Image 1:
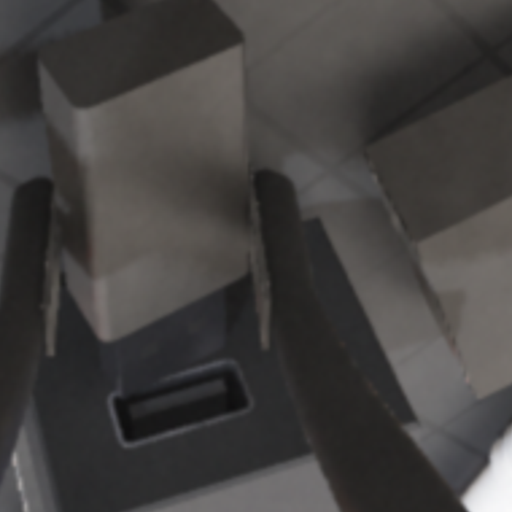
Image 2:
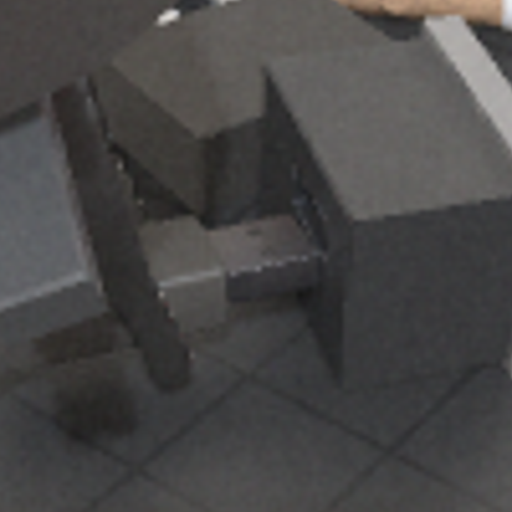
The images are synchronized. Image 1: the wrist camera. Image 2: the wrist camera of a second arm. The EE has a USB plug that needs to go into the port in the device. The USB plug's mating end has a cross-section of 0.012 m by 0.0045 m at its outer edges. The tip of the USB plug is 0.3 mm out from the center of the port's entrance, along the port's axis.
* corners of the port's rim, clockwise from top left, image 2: [296, 167], [327, 228], [326, 263], [294, 201]
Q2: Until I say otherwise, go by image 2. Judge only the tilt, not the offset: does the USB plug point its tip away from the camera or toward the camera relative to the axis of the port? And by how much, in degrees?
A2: toward, 1°
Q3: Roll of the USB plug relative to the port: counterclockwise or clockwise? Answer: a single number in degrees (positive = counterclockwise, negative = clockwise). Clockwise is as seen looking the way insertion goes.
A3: 12
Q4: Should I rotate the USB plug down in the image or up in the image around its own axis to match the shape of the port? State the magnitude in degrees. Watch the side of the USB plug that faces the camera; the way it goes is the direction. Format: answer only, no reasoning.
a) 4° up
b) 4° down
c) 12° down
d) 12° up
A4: c
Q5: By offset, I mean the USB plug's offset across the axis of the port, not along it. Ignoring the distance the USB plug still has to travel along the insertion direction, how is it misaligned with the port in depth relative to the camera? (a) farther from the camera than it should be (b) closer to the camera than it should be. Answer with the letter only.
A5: a
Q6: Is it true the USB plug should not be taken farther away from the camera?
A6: Yes
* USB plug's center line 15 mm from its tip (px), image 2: [189, 274]
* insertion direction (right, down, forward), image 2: [0.98, -0.16, 0.13]
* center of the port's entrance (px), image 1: [180, 402]
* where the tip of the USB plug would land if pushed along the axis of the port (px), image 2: [309, 247]
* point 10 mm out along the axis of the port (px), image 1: [179, 343]
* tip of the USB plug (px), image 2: [307, 248]
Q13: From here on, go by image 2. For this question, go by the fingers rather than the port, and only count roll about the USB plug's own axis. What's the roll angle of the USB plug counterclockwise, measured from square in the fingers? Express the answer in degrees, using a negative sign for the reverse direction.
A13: 27
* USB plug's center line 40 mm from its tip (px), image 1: [142, 60]
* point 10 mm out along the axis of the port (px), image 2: [231, 227]
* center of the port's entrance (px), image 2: [310, 214]
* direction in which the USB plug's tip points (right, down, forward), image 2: [0.97, -0.21, 0.10]
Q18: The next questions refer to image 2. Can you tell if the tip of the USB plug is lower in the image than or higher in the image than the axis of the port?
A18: lower
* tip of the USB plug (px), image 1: [164, 356]
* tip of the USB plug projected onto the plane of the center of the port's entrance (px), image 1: [164, 357]
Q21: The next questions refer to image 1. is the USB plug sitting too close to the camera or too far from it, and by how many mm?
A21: too far from the camera, 4.8 mm
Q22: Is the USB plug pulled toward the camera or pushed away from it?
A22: pushed
